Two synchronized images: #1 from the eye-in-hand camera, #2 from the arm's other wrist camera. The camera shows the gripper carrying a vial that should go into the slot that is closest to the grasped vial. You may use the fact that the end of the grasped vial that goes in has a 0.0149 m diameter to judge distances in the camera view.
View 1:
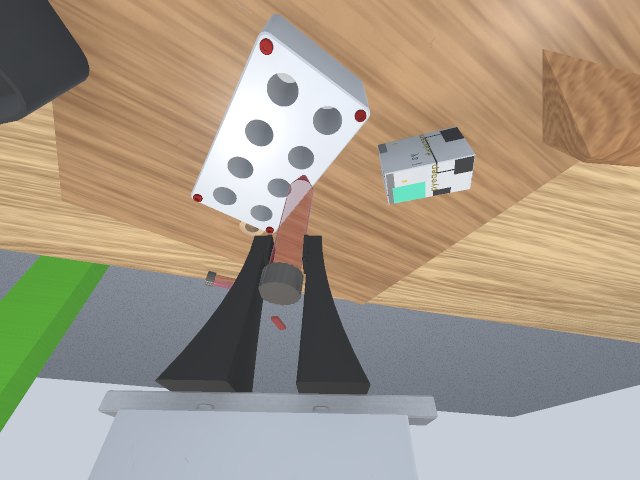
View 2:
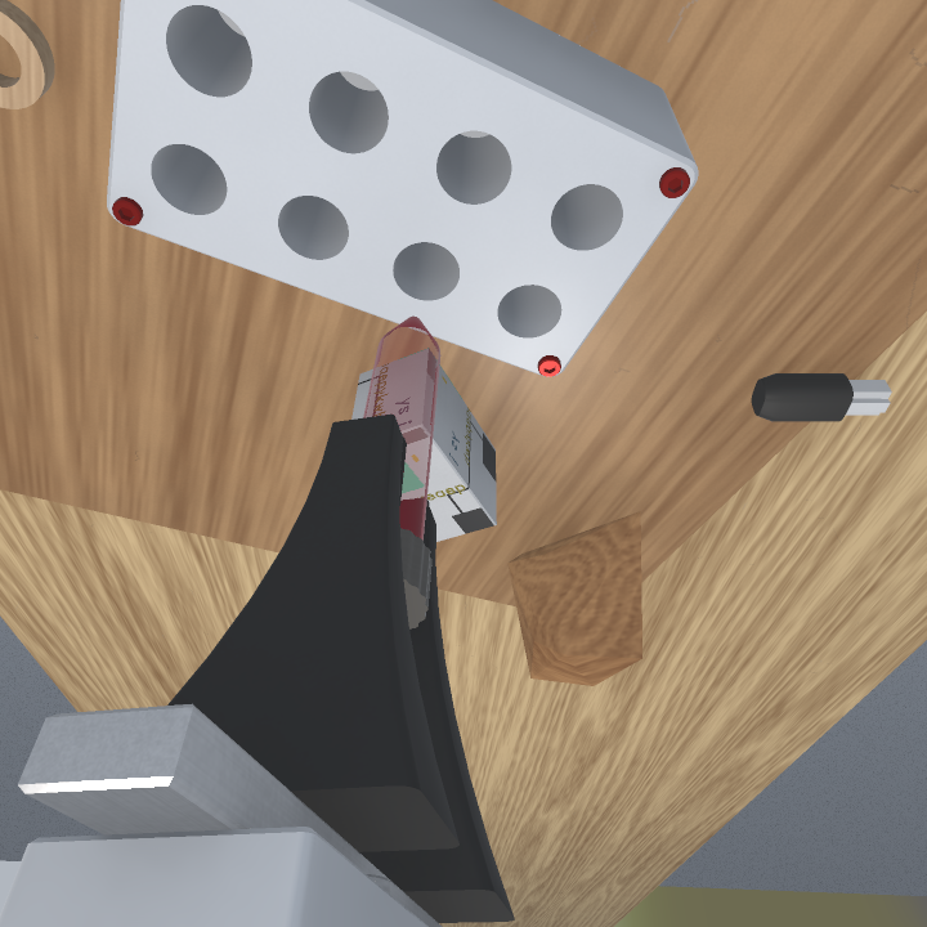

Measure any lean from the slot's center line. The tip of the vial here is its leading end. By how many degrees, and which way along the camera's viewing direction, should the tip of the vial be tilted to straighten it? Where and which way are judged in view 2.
3.8° toward the camera

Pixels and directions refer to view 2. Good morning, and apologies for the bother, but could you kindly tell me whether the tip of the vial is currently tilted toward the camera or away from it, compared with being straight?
Away

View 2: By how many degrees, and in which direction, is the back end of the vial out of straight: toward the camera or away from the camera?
3.8°, toward the camera

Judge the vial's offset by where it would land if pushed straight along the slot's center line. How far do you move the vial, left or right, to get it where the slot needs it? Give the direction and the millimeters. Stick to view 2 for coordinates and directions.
1.8 mm right

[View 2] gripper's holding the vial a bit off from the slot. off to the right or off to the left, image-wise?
to the left

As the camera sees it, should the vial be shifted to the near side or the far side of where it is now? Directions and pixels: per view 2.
the near side

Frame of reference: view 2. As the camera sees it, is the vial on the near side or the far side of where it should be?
the far side
